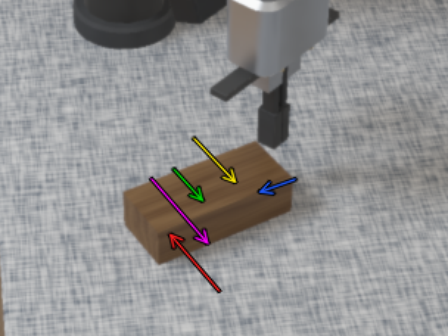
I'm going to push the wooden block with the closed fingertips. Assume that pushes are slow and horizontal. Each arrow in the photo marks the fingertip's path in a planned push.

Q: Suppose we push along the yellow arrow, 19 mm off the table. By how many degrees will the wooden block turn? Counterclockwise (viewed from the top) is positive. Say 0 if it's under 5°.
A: -23
